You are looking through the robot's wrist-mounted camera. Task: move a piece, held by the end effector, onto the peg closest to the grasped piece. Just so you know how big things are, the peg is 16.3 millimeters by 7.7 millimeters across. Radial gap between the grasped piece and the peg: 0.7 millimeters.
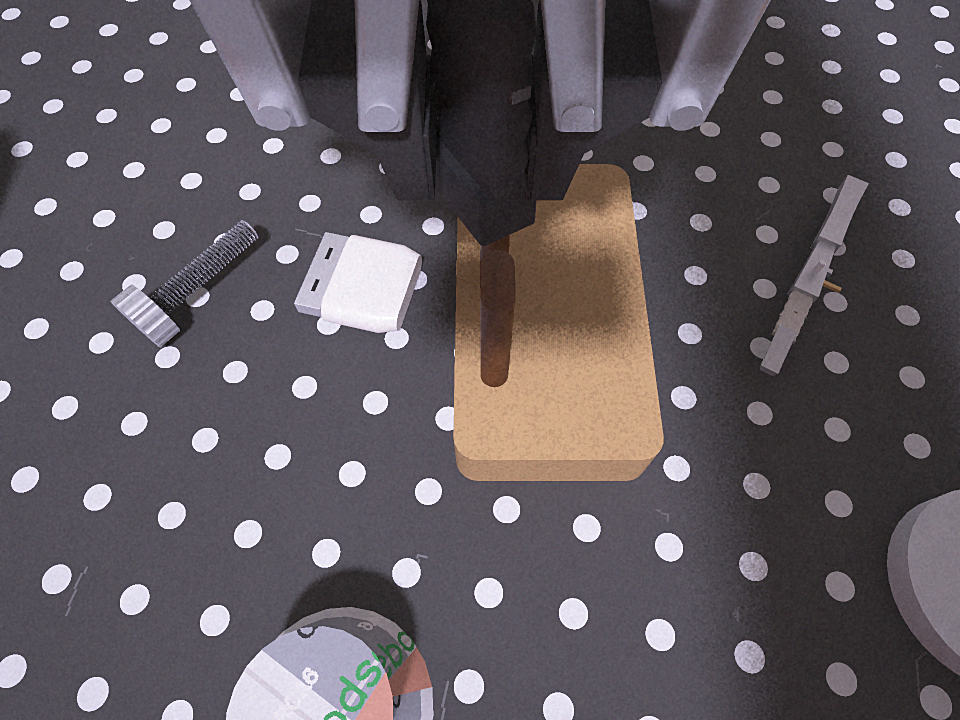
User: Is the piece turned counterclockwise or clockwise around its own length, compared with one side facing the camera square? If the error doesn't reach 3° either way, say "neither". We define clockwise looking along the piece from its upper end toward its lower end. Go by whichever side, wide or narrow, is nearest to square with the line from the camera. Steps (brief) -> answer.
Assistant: Across its lower end, its midline runs from [454, 213] to [507, 190]
Square to the camera, that would run from [450, 202] to [512, 200]
So it's rolled about 30° counterclockwise
Final answer: counterclockwise
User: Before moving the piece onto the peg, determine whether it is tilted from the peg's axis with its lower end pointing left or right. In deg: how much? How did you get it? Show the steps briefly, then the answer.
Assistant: Lower end at [481, 201]
30 mm back along its center line: [478, 53]
If it were straight, that would be at [481, 66]
The difference has a component of 4.1 px left
At about 6.76 px/mm, that's 4.1 / 6.76 = 0.6 mm
Its upper end leans asin(0.6 / 30) = 1° that way, so its lower end points right
Final answer: 1° right
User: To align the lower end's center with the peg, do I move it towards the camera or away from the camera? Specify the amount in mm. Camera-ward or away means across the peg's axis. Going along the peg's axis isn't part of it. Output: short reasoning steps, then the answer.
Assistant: Lower end at [481, 201], peg at [497, 280]
Gap along the axis ≈ 23.7 mm
Pushed straight on, it lands at [481, 272]
Its miss has a component of 7.3 px away from the camera
Scale that way ≈ 3.79 px/mm
Offset = 7.3 / 3.79 = 1.9 mm
Final answer: 1.9 mm towards
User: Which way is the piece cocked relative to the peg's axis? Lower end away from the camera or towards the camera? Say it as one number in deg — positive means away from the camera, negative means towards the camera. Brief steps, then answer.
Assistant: If it were straight, the piece would be seen about 40° from end-on
It's seen about 46° from end-on
Its upper end leans 46 - 40 = 6° away from the camera, so its lower end points towards the camera
Final answer: -6
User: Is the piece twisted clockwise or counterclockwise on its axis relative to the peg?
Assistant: counterclockwise
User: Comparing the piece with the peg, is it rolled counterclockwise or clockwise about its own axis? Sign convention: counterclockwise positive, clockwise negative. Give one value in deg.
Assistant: 31
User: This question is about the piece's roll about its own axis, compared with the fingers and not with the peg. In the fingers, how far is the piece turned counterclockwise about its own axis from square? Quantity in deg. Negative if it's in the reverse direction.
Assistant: 31
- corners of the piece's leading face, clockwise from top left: [428, 181], [480, 159], [536, 223], [482, 248]
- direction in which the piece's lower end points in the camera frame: [0.02, 0.53, 0.85]
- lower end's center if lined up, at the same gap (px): [500, 210]
